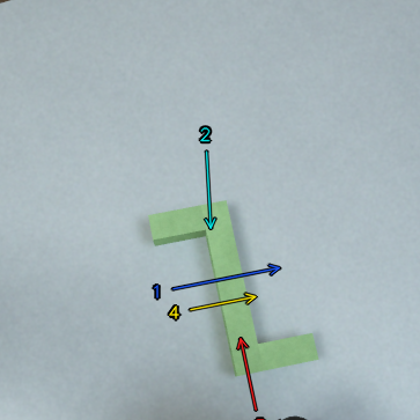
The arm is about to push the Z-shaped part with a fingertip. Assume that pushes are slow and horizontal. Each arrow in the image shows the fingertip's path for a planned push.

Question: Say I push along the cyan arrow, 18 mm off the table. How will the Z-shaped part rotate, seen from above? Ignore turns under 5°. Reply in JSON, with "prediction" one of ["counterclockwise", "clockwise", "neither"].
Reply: {"prediction": "neither"}
